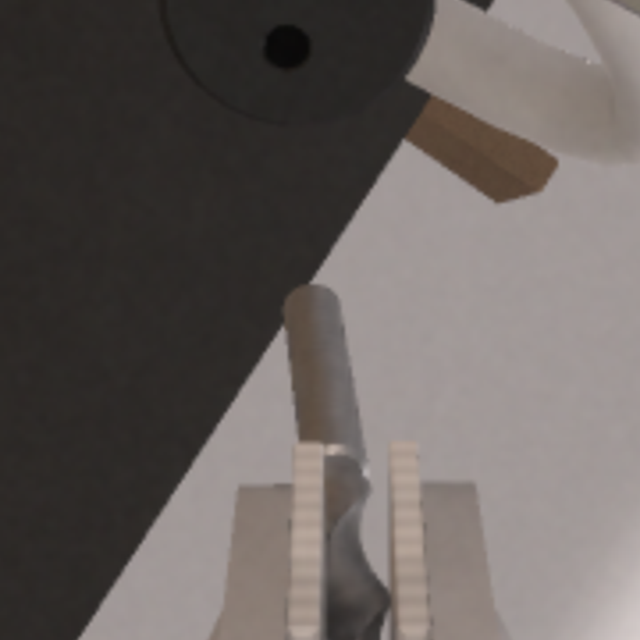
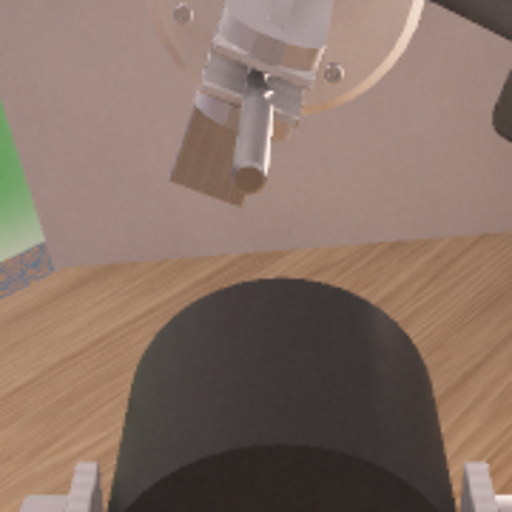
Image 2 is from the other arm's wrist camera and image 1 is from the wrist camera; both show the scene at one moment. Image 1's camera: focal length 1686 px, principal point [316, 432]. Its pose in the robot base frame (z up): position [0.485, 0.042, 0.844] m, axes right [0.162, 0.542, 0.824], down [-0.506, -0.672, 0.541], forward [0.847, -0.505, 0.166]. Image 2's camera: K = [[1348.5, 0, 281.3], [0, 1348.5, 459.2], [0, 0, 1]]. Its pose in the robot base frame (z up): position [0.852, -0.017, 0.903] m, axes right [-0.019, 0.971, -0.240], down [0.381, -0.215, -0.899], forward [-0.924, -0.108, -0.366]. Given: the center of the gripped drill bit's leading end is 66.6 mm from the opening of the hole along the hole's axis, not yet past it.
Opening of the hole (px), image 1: [286, 48]
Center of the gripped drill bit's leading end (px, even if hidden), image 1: [311, 306]
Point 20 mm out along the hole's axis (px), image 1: [282, 111]
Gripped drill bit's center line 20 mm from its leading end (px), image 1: [327, 418]
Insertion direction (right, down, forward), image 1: [0.01, -0.57, 0.82]
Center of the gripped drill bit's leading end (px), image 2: [248, 179]
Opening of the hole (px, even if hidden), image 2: [227, 407]
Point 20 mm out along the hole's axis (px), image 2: [232, 332]
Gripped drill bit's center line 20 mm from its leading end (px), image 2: [254, 129]
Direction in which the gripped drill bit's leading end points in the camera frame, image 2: [-0.03, 0.60, -0.80]
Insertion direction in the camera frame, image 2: [0.00, 0.53, -0.85]
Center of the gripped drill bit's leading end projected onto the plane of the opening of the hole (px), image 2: [237, 378]
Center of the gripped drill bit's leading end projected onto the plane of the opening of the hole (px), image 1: [317, 49]
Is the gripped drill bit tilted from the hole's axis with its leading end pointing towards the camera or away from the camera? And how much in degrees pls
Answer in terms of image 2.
5° away
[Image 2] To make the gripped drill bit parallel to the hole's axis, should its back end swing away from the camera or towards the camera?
Away
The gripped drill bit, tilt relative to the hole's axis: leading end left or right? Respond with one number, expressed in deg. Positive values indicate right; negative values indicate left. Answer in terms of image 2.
-1
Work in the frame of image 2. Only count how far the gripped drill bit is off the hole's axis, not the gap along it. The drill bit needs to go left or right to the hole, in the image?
Left
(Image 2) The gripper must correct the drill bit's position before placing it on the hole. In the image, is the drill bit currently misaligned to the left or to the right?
To the right
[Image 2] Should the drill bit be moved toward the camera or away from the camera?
away from the camera
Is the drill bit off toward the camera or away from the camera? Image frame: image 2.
toward the camera
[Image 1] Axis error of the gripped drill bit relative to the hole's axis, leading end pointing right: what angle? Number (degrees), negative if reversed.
-5
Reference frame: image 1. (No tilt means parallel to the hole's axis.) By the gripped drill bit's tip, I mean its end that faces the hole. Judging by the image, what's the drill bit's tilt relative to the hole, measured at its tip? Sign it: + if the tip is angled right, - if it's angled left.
-5°
